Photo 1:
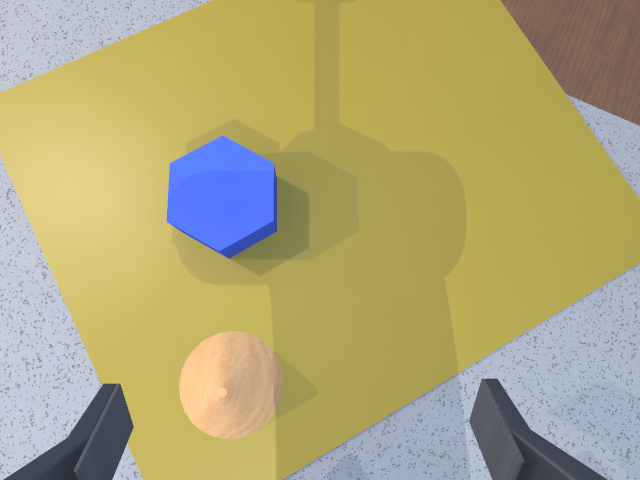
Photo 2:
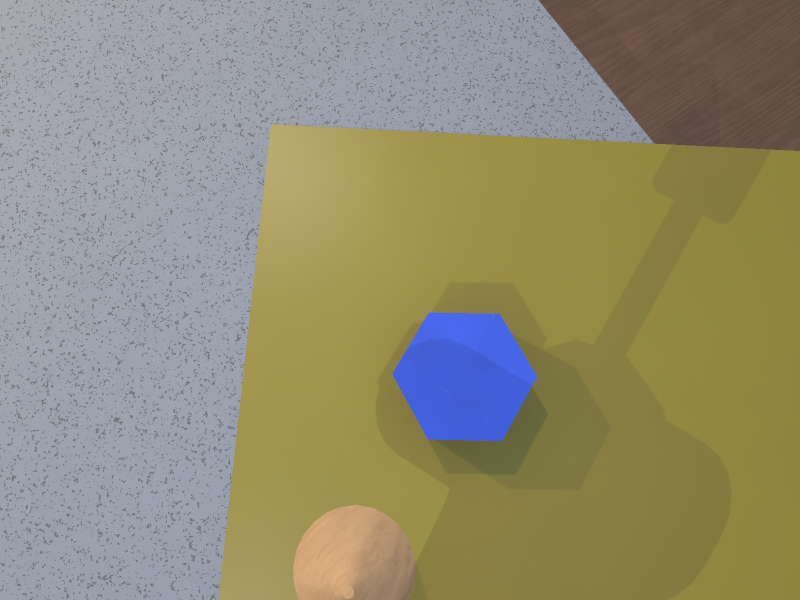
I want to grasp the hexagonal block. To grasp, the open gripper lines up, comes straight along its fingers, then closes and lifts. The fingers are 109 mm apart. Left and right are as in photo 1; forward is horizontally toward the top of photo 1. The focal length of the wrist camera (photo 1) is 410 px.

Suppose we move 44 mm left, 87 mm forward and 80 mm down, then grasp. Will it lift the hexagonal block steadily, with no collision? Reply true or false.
true

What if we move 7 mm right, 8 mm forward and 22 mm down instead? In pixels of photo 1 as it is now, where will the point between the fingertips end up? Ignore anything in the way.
[322, 368]

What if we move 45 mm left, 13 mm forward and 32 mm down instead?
[190, 352]

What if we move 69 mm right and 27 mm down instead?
[483, 387]

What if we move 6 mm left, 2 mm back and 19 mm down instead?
[287, 397]

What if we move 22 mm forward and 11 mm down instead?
[304, 331]
